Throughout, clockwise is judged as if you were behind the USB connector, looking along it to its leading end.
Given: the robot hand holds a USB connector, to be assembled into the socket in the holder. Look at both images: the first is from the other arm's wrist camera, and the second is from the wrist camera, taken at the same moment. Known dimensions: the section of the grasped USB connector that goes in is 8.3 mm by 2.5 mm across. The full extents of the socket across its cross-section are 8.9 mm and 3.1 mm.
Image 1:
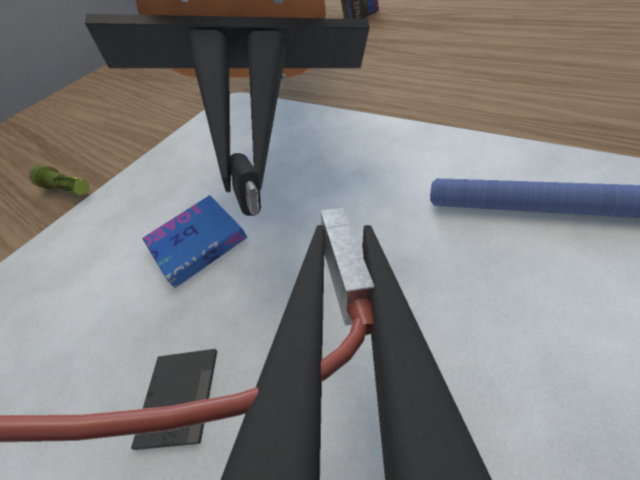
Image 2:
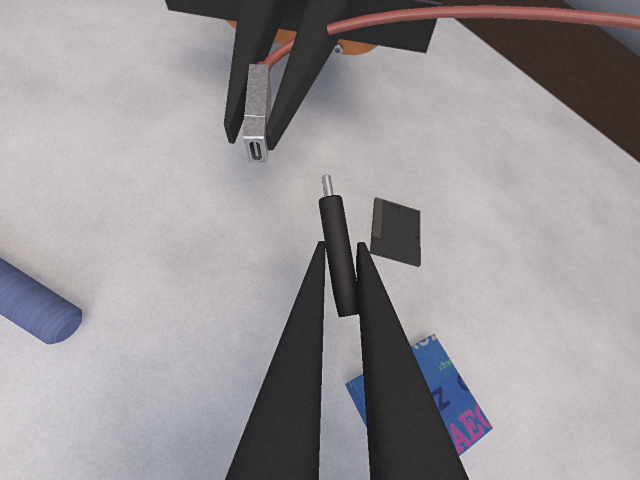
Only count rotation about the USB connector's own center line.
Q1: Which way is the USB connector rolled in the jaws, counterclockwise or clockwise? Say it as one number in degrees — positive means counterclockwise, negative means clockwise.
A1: +1
